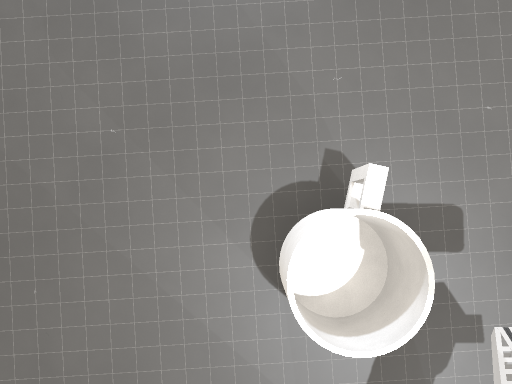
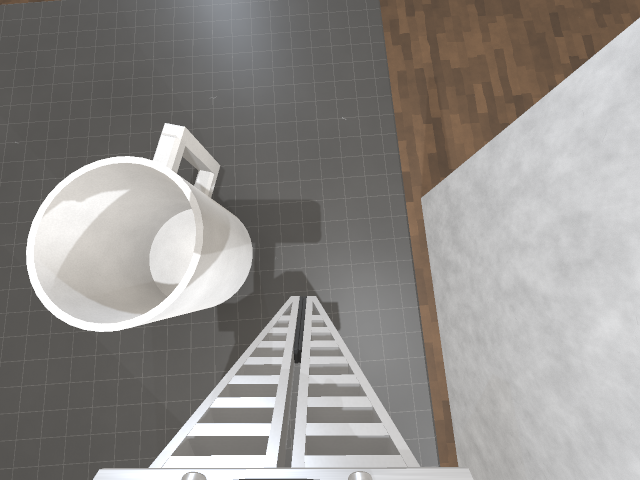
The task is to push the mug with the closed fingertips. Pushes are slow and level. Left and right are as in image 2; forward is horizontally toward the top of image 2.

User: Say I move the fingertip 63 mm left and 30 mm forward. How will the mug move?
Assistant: It slides along with almost no turn.

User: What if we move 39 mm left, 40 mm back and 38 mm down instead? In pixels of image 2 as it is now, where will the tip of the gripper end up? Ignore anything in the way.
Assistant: [246, 361]

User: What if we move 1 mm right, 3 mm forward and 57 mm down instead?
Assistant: [310, 290]

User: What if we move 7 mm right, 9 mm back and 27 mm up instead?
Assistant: [315, 332]

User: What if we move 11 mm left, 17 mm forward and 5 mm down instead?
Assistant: [284, 269]

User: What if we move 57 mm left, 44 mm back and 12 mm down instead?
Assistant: [196, 385]

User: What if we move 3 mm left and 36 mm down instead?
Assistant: [302, 297]

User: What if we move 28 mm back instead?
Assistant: [303, 360]

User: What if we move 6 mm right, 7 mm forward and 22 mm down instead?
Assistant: [316, 286]
